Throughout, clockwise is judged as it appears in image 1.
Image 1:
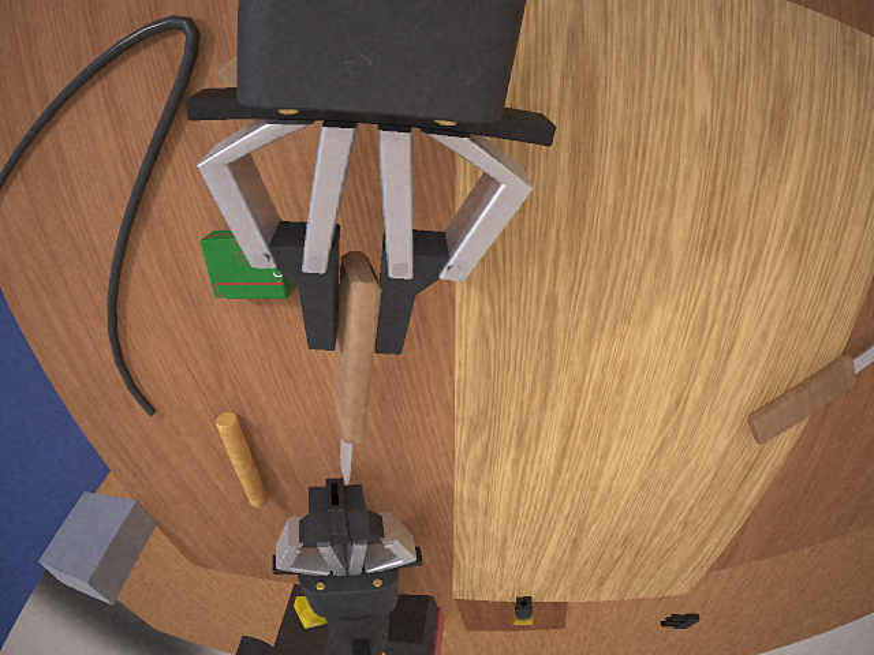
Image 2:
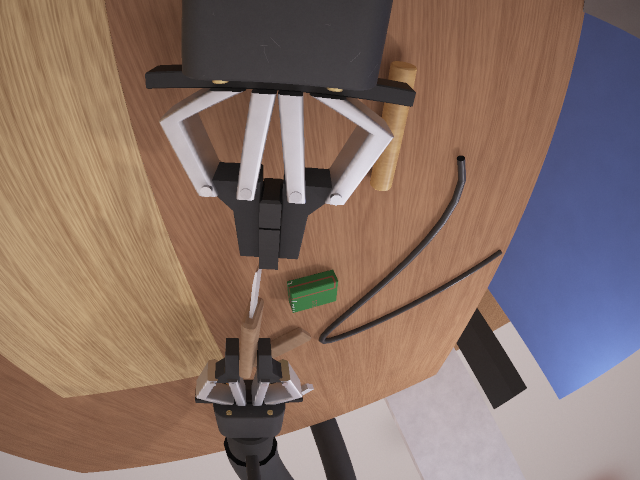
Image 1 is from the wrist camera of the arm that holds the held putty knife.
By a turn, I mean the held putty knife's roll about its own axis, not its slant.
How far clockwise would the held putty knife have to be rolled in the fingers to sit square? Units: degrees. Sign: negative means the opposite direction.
16

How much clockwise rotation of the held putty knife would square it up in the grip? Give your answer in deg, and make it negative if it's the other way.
16
